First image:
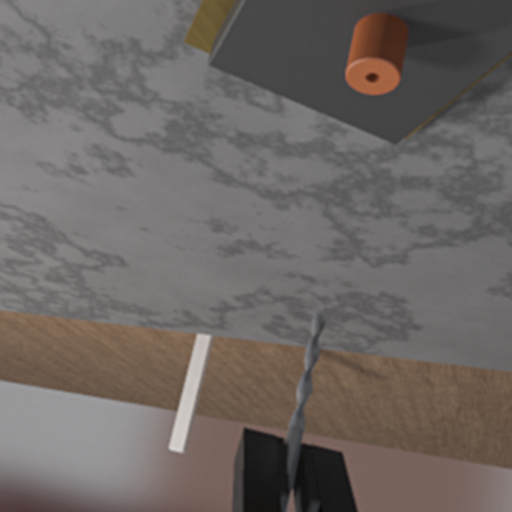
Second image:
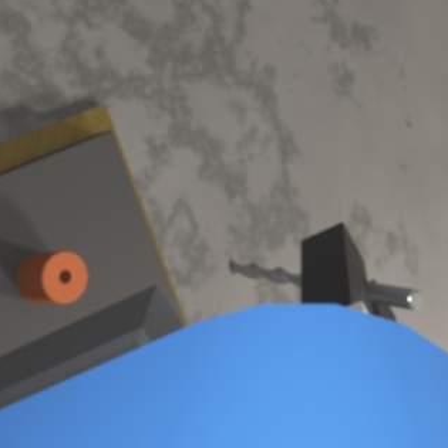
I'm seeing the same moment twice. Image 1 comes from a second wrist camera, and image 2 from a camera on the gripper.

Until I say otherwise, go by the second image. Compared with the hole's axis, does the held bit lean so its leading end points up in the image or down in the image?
up
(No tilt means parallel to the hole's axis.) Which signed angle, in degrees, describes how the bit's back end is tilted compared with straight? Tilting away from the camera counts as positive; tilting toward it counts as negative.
-5°
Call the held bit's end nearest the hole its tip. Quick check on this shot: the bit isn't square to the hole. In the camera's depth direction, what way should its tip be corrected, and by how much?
Toward the camera, 5°
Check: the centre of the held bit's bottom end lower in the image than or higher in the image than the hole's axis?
higher
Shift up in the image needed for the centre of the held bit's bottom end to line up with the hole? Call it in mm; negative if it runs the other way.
-0.8
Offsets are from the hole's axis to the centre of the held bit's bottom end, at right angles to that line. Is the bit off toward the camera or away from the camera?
away from the camera
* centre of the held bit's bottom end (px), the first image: [320, 316]
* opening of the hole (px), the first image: [372, 77]
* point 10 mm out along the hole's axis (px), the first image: [367, 105]
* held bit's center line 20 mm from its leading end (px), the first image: [306, 383]
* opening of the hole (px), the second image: [65, 276]
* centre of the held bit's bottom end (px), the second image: [232, 266]
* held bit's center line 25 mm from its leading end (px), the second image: [298, 278]
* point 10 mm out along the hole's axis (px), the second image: [81, 276]
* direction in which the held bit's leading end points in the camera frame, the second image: [-0.60, 0.05, 0.80]
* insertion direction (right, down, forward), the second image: [-0.67, 0.18, 0.72]
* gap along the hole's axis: 76.0 mm
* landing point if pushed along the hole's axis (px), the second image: [74, 274]
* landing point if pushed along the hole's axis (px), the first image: [365, 82]
